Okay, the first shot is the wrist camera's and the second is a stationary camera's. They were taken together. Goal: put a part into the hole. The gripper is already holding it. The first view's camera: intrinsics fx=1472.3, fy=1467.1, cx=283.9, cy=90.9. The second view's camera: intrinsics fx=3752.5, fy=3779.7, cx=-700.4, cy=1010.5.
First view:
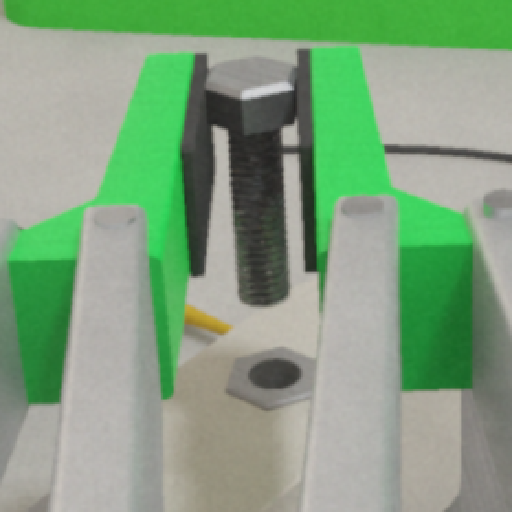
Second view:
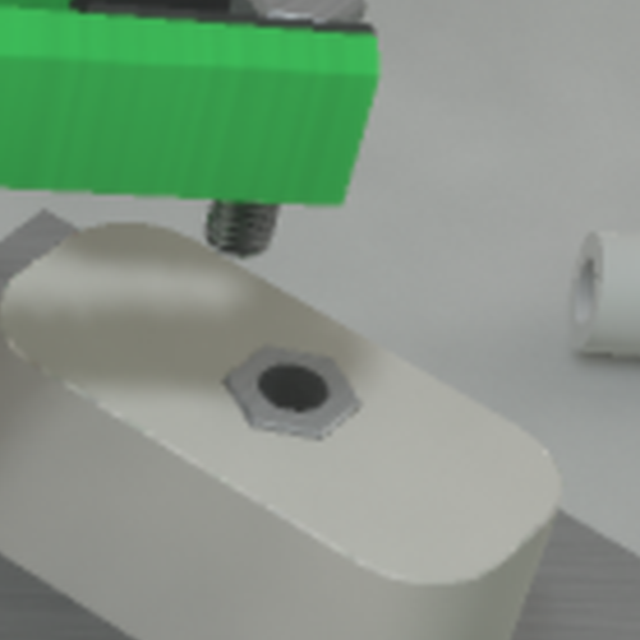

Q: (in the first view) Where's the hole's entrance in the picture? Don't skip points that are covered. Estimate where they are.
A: (274, 374)
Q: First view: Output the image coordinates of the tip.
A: (264, 295)
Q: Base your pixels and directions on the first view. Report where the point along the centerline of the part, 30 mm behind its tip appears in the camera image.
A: (252, 108)
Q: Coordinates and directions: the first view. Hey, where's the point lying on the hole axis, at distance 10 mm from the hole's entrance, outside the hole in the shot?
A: (271, 320)
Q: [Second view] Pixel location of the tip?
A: (236, 238)
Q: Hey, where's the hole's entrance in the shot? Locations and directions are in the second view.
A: (293, 387)
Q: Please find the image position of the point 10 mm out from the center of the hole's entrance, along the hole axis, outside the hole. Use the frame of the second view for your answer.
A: (311, 324)
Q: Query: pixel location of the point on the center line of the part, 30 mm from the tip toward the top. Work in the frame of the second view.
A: (292, 26)
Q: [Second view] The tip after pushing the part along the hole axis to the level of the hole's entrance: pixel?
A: (200, 377)
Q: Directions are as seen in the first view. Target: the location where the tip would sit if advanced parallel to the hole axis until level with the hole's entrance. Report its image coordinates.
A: (271, 416)
